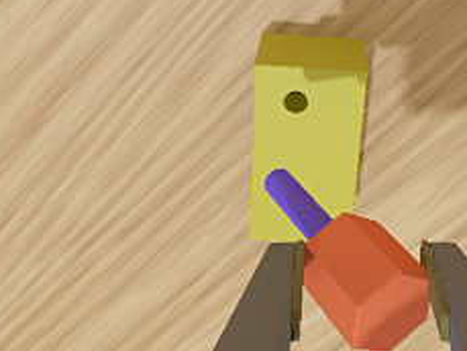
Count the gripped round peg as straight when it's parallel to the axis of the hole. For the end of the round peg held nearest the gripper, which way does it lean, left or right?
right
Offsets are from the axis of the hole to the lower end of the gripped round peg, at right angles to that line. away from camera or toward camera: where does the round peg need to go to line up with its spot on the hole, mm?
away from camera, 2.3 mm
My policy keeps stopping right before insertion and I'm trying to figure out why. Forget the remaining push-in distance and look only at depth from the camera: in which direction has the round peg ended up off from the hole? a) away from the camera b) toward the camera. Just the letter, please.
b
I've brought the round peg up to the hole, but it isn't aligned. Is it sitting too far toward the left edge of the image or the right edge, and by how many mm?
The left edge, 2.6 mm
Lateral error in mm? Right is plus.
-2.6 mm
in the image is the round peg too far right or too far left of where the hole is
too far left
